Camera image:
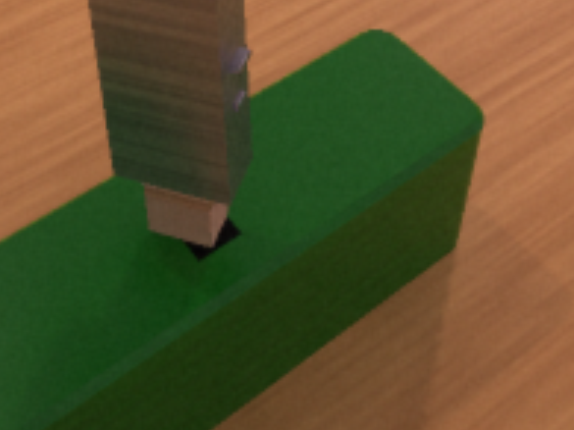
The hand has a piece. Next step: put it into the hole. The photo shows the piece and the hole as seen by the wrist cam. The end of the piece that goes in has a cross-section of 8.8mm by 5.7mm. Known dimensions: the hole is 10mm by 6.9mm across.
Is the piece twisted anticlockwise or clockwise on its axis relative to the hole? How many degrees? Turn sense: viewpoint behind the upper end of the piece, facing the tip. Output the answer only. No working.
anticlockwise, 32.7 degrees
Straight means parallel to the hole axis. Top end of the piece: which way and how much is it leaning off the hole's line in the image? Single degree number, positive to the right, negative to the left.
-3.3°
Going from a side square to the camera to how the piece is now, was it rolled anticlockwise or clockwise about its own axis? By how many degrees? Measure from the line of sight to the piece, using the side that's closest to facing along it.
clockwise, 26.9 degrees
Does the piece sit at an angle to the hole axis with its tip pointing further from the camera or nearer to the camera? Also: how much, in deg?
nearer, 5.5 degrees
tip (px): [189, 222]
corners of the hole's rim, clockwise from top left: [154, 207], [197, 181], [242, 233], [199, 261]
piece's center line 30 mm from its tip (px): [171, 46]
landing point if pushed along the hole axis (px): [189, 226]
